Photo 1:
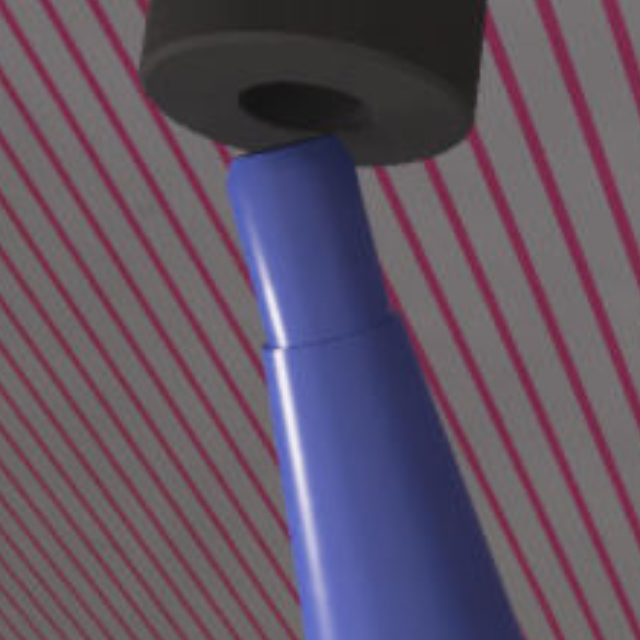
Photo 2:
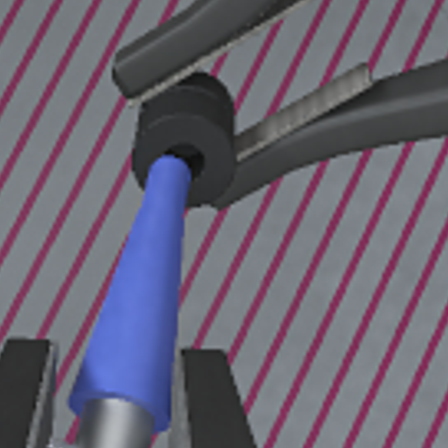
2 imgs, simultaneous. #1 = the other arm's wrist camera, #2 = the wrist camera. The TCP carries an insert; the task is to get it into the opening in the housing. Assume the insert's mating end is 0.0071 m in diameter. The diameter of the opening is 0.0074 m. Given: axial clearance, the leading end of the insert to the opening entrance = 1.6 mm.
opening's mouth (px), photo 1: (306, 110)
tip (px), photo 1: (282, 146)
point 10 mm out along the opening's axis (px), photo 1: (284, 286)
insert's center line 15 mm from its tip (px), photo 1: (351, 406)
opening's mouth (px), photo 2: (183, 163)
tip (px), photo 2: (171, 166)
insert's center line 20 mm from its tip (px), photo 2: (149, 269)
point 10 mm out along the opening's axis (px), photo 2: (181, 189)
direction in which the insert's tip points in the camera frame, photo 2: [0.19, -0.76, 0.62]
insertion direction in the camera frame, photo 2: [0.06, -0.35, 0.94]
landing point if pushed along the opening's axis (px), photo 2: (172, 162)
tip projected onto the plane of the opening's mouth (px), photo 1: (286, 118)
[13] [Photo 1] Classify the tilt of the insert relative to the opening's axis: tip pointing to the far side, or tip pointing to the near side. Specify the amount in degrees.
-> 22.4° to the near side
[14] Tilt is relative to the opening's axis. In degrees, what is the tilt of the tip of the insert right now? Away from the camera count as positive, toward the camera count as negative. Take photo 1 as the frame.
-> -22.4°
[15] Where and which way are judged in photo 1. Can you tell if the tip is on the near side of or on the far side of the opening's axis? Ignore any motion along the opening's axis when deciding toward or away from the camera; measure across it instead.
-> far side
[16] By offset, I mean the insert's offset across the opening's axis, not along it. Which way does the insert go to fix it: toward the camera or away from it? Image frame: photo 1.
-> Toward the camera, 1.7 mm.
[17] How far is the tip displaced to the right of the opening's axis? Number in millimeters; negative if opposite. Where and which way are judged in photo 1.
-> -1.0
